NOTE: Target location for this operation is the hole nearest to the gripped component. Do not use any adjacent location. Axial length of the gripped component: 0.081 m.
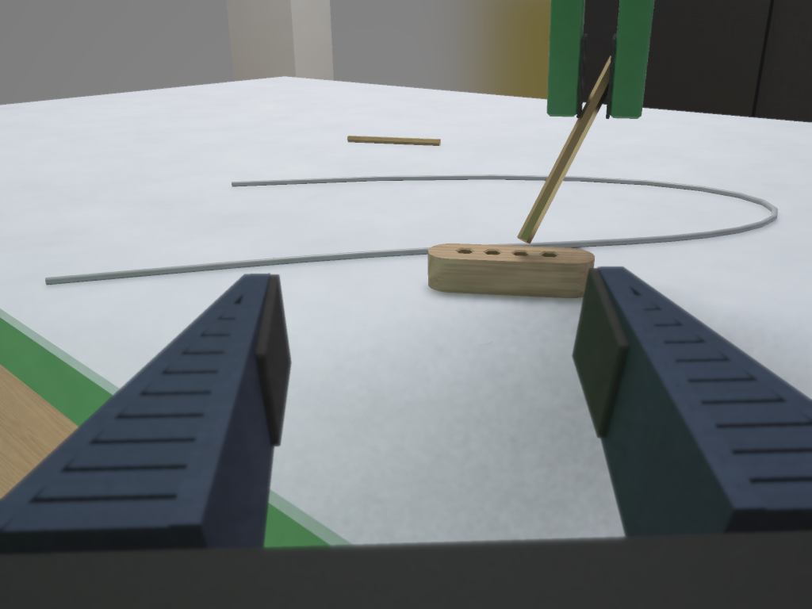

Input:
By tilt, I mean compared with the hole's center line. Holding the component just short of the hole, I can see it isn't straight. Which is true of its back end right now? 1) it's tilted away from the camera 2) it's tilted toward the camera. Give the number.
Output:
1
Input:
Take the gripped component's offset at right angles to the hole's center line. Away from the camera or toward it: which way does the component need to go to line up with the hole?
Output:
away
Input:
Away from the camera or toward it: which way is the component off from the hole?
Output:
toward
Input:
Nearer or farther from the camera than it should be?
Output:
nearer
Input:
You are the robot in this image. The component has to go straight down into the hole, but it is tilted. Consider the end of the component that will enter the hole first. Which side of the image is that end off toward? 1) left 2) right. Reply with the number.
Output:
1
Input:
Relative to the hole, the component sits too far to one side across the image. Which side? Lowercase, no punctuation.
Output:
right
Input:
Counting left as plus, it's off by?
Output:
-0.7 mm
